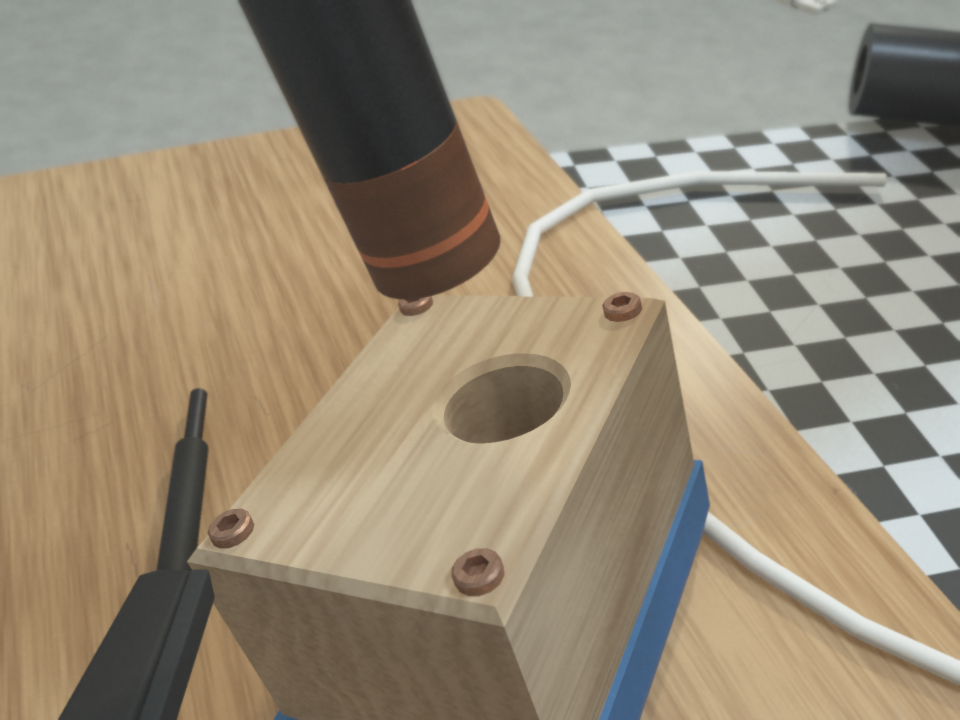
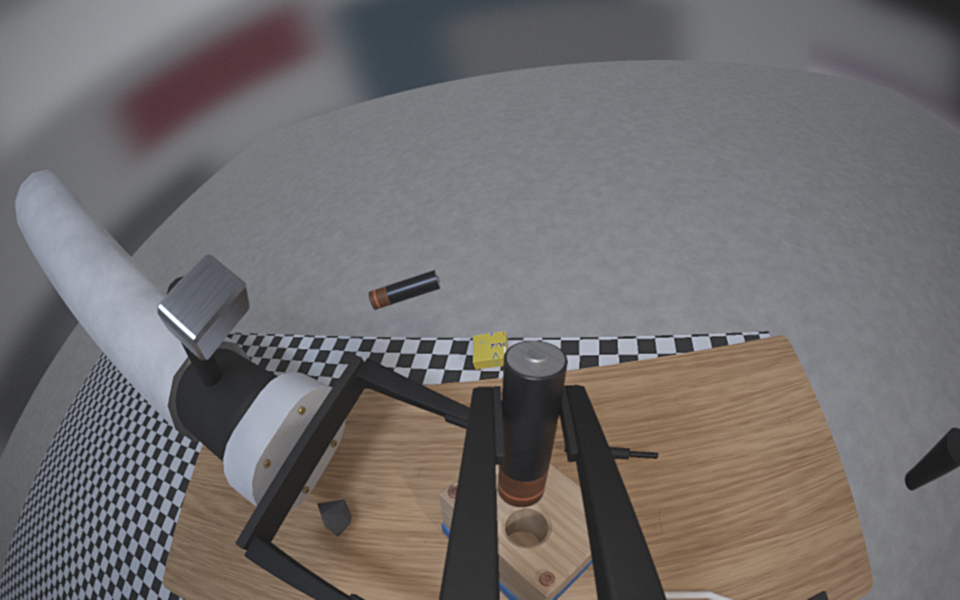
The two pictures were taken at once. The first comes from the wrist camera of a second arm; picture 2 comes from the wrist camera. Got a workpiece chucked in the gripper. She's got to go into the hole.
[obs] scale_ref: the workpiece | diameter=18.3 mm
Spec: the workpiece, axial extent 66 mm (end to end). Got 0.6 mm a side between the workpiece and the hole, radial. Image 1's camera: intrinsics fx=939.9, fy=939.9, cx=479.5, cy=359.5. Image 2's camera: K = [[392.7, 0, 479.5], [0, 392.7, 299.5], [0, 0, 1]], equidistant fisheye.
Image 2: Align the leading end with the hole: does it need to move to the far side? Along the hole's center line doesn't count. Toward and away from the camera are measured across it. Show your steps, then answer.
Image 2: leading end at (520, 488), hole at (527, 525)
Image 1: leading end at (437, 261), hole at (500, 395)
Let g be the gap along the axis, d the offset away from image 2's camera, and s the offset to the right in image 2
s ≈ -5.6 mm
In image 2 it looks 14.1 mm out along the axis: 0.41 g + 0.91 d + 0.03 s = 14.1
In image 1 it looks 20.0 mm out along the axis: 0.82 g - 0.01 d + 0.58 s = 20.0
Solving: g = 28.4 mm, d = 2.9 mm
So: no

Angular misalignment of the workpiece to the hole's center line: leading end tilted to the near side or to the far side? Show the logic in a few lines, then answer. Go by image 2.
Leading end at (520, 488)
50 mm back along its center line: (531, 396)
If it were straight, that would be at (533, 406)
The difference has a component of 9.4 px to the far side
At about 2.45 px/mm, that's 9.4 / 2.45 = 3.8 mm
Its rear end leans asin(3.8 / 50) = 4° that way, so its leading end points to the near side
So: near side

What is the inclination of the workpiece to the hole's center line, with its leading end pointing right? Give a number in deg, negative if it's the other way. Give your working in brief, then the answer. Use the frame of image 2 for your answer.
Leading end at (520, 488)
50 mm back along its center line: (531, 396)
If it were straight, that would be at (533, 406)
The difference has a component of 3.6 px left
At about 3.32 px/mm, that's 3.6 / 3.32 = 1.1 mm
Its rear end leans asin(1.1 / 50) = 1° that way, so its leading end points right
So: 1
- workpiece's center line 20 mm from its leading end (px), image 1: (381, 128)
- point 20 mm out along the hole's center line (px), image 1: (466, 289)
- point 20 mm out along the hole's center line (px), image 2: (531, 506)
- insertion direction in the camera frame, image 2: [0.00, 0.84, 0.55]
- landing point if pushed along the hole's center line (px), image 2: (515, 518)
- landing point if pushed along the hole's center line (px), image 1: (490, 421)
